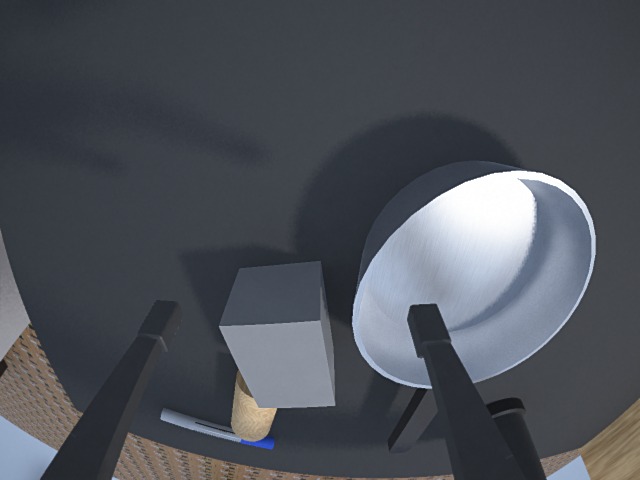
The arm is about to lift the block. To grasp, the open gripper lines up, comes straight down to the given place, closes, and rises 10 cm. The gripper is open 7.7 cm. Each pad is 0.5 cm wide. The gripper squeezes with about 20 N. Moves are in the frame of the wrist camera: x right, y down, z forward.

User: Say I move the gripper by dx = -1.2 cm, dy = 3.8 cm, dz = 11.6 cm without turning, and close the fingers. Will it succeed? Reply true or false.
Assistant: true

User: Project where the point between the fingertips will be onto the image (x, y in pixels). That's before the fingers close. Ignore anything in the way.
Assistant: (289, 327)

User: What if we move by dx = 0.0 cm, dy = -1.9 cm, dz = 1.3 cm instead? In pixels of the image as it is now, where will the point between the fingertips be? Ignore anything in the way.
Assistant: (294, 253)

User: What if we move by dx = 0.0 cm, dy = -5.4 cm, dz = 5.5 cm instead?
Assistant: (301, 179)
